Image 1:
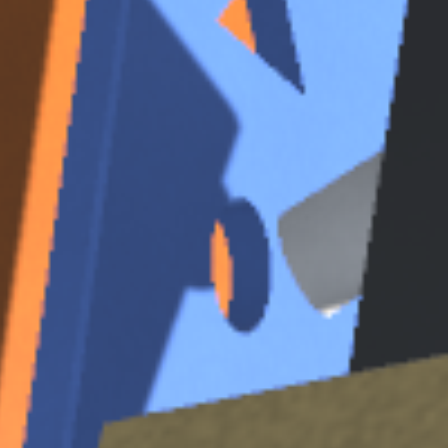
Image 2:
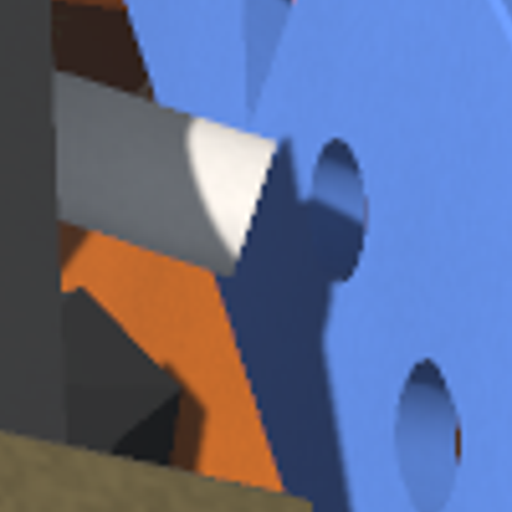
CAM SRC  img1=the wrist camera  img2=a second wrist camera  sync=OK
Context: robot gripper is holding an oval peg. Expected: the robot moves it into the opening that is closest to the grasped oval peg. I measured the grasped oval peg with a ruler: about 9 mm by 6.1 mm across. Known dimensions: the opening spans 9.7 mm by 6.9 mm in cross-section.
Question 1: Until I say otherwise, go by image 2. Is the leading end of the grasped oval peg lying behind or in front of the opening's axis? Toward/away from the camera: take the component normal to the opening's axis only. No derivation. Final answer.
In front
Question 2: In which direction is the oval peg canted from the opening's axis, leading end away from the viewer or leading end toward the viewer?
Toward
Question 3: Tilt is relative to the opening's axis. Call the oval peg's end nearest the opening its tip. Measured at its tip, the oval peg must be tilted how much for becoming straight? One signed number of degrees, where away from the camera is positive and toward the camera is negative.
+19°
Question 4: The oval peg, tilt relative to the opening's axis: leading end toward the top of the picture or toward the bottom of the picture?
Down
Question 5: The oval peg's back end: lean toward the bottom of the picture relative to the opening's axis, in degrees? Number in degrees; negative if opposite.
-11
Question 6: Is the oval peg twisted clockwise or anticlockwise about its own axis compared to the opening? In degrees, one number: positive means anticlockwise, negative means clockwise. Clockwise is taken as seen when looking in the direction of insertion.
-14
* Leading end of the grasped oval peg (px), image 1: (306, 263)
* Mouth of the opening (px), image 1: (242, 264)
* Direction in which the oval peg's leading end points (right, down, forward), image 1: [-0.84, 0.52, 0.16]
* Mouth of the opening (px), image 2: (337, 210)
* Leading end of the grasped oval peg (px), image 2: (253, 209)
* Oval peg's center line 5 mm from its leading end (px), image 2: (164, 179)
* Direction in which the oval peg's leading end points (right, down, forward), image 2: [0.94, 0.32, -0.14]
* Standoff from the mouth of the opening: 5.0 mm
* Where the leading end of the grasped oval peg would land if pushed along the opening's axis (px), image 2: (341, 220)
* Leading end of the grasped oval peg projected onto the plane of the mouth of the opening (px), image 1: (241, 277)
